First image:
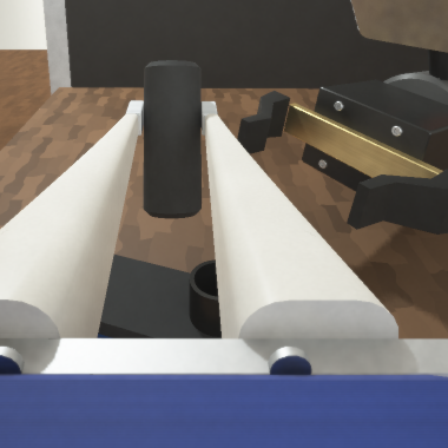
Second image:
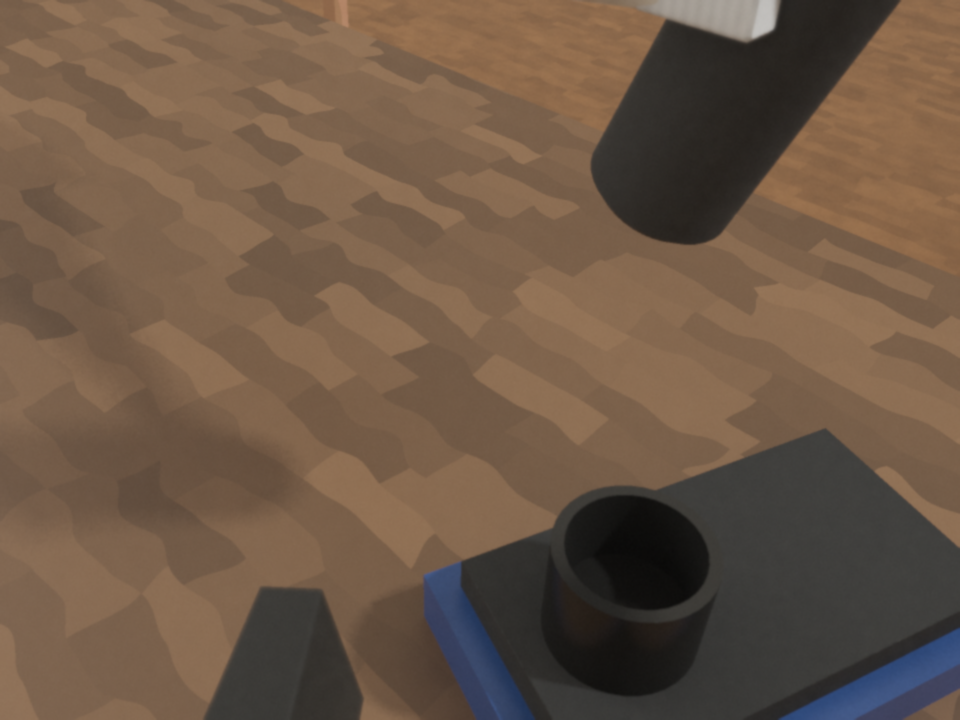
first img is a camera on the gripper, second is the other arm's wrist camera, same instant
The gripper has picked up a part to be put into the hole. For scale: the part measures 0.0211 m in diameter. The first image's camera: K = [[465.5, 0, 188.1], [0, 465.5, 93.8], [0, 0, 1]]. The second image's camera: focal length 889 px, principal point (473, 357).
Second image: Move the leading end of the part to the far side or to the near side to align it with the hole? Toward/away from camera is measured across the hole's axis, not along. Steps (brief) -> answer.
The second image: tip at (654, 196), hole at (636, 548)
The first image: tip at (172, 213), hole at (218, 278)
Let g be the gap along the axis, d the offset away from the second image's camera, and s the offset to the right in the second image
s ≈ -7.3 mm
In the second image it looks 47.7 mm out along the axis: 0.65 g + 0.76 d + 0.03 s = 47.7
In the first image it looks 20.9 mm out along the axis: 0.77 g - 0.35 d + 0.53 s = 20.9
Solving: g = 43.8 mm, d = 25.6 mm
Answer: near side
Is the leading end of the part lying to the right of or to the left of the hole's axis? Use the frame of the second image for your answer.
left
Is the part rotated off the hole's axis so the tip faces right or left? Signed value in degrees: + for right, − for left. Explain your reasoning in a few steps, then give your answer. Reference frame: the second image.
Tip at (654, 196)
20 mm back along its center line: (728, 83)
If it were straight, that would be at (679, 55)
The difference has a component of 53.6 px right
At about 8.21 px/mm, that's 53.6 / 8.21 = 6.5 mm
Its back end leans asin(6.5 / 20) = 19° that way, so its tip points left
Answer: -19
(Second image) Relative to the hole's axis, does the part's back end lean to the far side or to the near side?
near side
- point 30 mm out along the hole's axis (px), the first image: (220, 218)
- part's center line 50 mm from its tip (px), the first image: (172, 76)
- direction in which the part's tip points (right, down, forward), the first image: [0.00, 1.00, -0.07]
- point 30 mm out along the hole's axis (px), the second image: (671, 396)
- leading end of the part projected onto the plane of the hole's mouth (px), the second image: (613, 424)
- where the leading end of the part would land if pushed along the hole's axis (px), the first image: (173, 311)
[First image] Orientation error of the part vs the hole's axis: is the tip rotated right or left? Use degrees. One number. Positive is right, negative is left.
1
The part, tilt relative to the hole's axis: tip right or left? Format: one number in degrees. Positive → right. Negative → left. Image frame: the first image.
1
